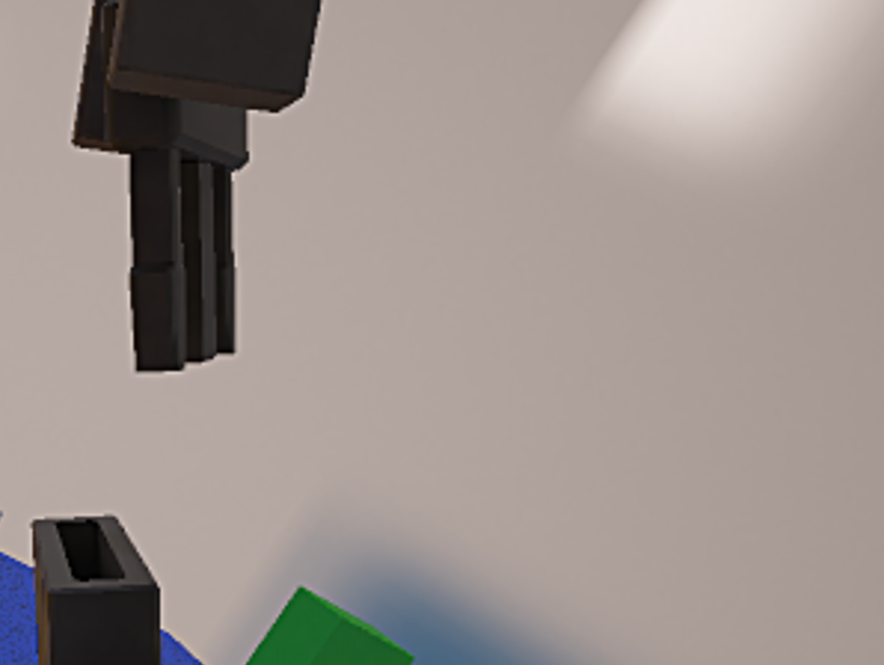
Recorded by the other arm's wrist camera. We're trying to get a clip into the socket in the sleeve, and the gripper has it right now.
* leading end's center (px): [190, 362]
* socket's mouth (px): [86, 547]
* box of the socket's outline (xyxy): [54, 519, 127, 581]
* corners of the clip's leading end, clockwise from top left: [134, 372], [199, 354], [236, 353], [178, 371]
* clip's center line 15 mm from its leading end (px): [186, 223]
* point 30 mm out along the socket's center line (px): [76, 277]
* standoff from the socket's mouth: 2.02 cm
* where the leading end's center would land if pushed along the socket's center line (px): [194, 541]
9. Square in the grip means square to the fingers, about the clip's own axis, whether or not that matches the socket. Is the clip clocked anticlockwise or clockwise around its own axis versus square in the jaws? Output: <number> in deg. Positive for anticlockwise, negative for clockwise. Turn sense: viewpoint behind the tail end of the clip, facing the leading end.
-23
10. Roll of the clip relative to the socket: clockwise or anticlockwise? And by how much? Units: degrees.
23° clockwise
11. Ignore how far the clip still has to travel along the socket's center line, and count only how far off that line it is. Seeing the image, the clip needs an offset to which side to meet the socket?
The left
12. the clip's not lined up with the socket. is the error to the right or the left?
to the right
